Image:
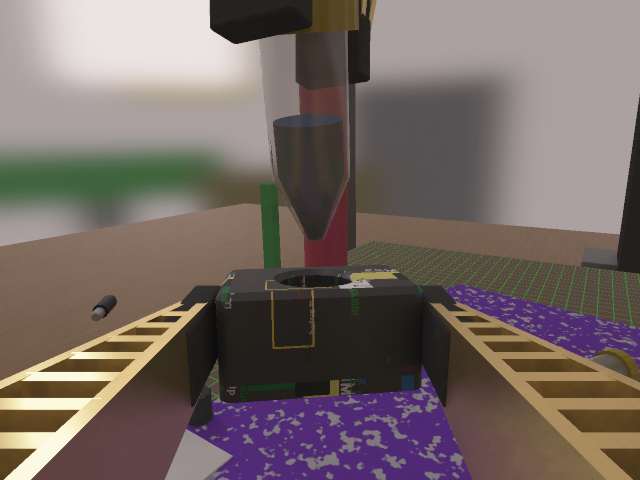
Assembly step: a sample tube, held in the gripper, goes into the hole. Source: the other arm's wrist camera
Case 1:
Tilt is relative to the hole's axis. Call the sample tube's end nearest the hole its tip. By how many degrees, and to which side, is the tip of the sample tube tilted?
3° to the right
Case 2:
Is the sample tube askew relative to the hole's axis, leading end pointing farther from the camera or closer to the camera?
farther
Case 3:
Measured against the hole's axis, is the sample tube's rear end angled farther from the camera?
no
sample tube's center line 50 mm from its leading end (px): (304, 67)
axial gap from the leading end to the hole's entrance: 12 mm
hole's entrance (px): (315, 277)
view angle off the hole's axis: 77°
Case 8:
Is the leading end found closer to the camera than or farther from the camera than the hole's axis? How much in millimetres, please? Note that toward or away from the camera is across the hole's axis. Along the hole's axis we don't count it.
0 mm
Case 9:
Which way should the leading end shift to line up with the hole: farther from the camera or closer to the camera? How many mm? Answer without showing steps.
0 mm
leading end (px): (315, 238)
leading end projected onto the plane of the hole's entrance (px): (315, 277)
